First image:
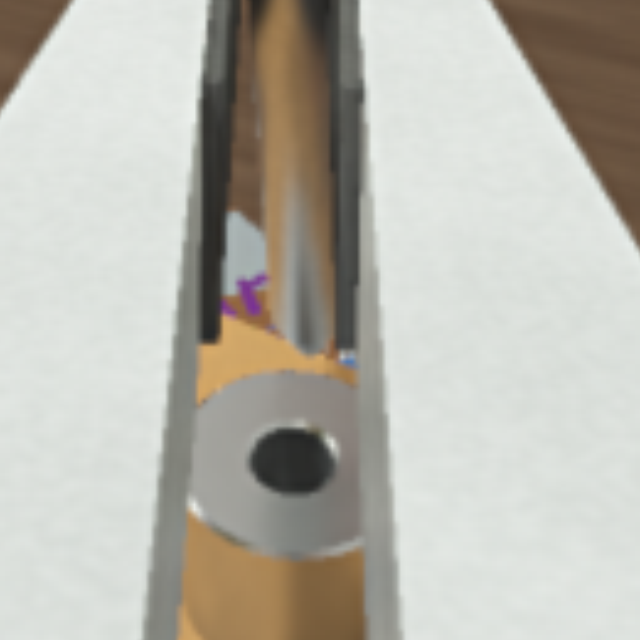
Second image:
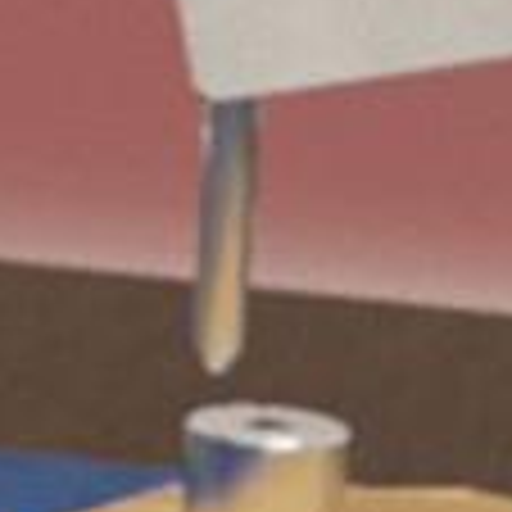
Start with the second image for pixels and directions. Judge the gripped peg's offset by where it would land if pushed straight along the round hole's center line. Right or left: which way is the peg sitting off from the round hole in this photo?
left

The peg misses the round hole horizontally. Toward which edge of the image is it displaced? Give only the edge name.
left

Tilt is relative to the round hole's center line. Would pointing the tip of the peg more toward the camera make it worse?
No

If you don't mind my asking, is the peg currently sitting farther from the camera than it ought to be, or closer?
farther

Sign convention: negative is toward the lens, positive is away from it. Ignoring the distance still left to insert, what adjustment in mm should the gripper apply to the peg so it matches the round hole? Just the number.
-1.7
